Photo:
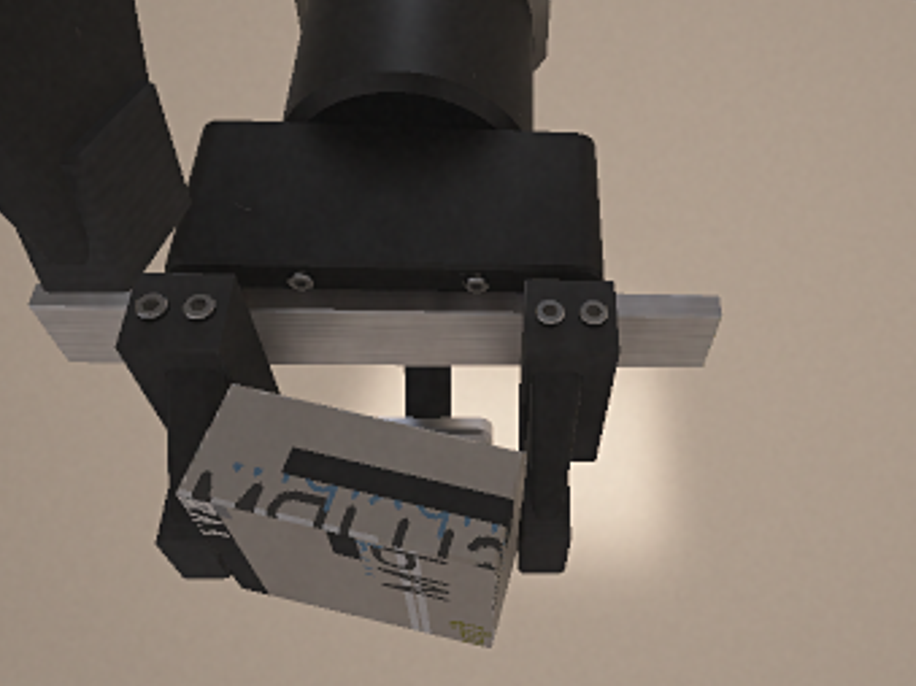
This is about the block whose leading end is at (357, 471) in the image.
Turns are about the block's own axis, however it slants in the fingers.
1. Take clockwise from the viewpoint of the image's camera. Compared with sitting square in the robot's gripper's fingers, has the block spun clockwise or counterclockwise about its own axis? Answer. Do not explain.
Clockwise
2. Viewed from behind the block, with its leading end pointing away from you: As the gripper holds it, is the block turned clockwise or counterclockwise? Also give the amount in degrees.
Counterclockwise, 14.3 deg
